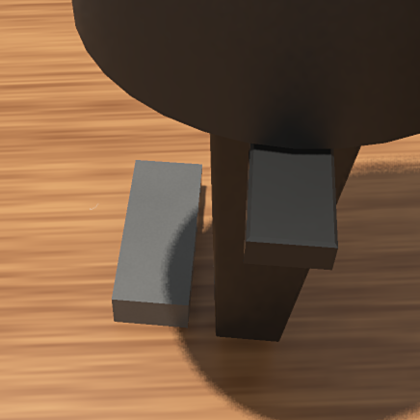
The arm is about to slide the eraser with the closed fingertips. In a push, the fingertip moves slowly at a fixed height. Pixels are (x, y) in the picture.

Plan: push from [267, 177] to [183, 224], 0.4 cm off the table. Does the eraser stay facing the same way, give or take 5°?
No.
